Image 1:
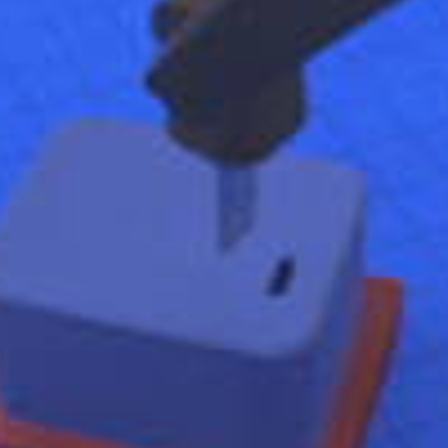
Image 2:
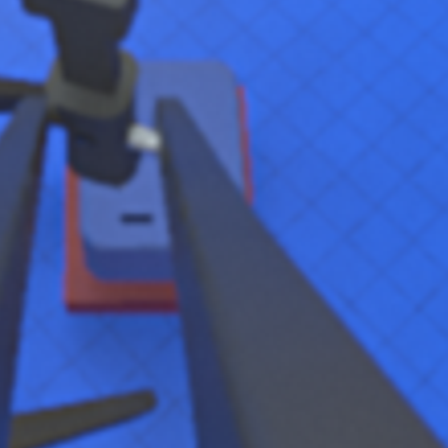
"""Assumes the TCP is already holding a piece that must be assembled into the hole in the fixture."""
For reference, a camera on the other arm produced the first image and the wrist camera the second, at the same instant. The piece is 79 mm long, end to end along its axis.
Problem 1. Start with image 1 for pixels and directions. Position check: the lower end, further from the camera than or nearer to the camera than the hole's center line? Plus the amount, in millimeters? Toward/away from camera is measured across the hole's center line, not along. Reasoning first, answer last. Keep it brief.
Image 1: lower end at (235, 238), hole at (282, 276)
Image 2: lower end at (110, 183), hole at (136, 218)
Let g be the gap along the axis, d the offset away from image 1's camera, and s the offset to the right in image 1
s ≈ -5.1 mm
In image 1 it looks 4.0 mm out along the axis: 0.71 g + 0.71 d + 0.02 s = 4.0
In image 2 it looks -5.2 mm across the axis (right is positive): 0.95 d + 0.31 s = -5.2
Solving: g = 9.6 mm, d = -3.8 mm
Answer: Nearer, 3.8 mm
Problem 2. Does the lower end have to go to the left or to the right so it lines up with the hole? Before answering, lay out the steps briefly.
Lower end at (235, 238), hole at (282, 276)
Gap along the axis ≈ 9.5 mm
Pushed straight in, it lands at (236, 300)
Its miss has a component of 45.6 px to the left
Scale that way ≈ 8.95 px/mm
Offset = 45.6 / 8.95 = 5.1 mm
Answer: Right
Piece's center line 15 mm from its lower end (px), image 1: (236, 132)
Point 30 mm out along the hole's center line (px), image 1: (286, 59)
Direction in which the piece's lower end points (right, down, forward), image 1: [-0.01, 0.65, 0.76]
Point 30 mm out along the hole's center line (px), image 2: (137, 161)
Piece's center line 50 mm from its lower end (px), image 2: (91, 71)
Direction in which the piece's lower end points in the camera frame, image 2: [0.06, 0.45, 0.89]
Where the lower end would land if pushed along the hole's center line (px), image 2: (111, 200)
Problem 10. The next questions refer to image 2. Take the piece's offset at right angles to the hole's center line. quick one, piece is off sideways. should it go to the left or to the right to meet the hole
to the right
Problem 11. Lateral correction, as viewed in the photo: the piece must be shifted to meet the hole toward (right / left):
Right
